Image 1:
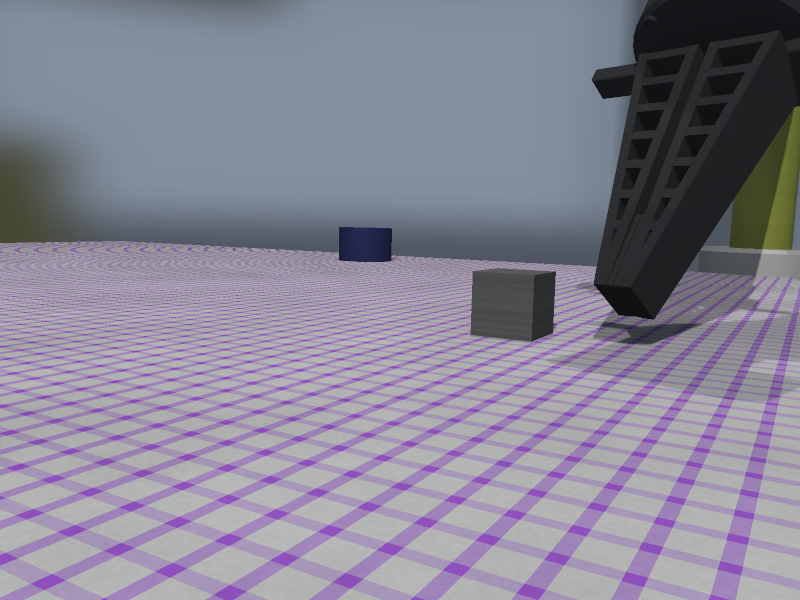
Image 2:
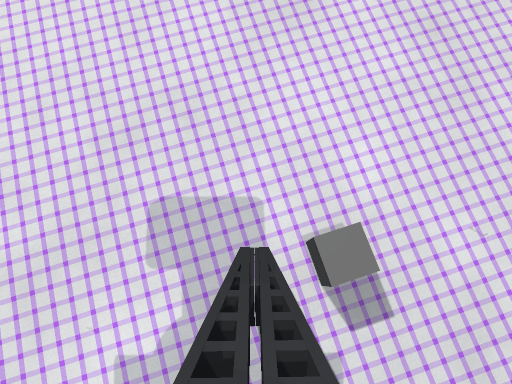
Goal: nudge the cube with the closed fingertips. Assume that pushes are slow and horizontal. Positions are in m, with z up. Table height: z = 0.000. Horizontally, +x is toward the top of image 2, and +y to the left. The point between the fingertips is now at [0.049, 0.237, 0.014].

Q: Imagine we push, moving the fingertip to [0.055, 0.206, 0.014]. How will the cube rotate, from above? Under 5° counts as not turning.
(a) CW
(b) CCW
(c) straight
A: a
